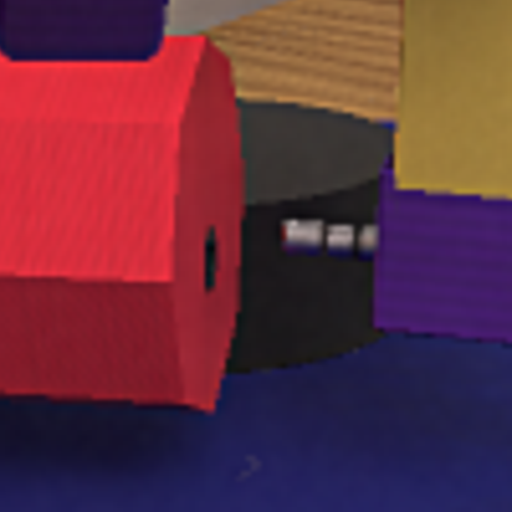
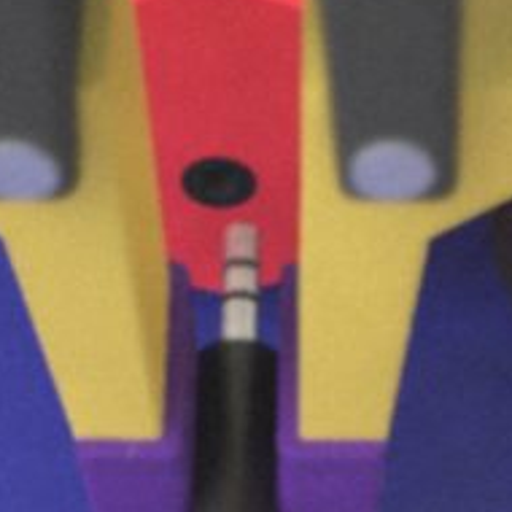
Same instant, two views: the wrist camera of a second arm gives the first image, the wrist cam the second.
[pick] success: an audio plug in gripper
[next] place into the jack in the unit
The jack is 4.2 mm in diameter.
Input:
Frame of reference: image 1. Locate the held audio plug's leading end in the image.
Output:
(282, 236)

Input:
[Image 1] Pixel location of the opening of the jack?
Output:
(210, 259)

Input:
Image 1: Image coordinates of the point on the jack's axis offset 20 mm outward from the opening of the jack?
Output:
(393, 268)

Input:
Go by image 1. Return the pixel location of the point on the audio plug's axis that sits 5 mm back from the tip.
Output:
(328, 240)

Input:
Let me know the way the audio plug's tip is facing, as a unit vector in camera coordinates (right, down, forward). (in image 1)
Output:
[-0.97, -0.07, 0.25]

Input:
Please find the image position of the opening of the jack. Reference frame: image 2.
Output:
(218, 182)

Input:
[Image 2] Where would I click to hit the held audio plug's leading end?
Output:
(242, 230)

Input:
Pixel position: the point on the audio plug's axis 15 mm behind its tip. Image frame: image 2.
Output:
(238, 370)

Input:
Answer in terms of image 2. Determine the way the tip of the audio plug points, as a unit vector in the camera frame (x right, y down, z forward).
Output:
[0.01, -0.90, 0.43]

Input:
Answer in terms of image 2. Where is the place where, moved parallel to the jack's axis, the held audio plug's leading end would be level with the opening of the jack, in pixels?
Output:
(245, 167)

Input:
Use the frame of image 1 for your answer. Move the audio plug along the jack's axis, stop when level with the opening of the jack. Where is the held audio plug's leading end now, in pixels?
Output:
(214, 233)

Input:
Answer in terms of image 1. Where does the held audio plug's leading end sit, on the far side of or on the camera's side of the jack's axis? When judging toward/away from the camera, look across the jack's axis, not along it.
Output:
Far side

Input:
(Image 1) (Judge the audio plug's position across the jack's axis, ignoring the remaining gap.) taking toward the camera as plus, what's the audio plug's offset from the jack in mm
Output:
-1.9 mm

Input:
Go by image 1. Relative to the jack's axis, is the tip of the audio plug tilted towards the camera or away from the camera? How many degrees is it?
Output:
2° towards
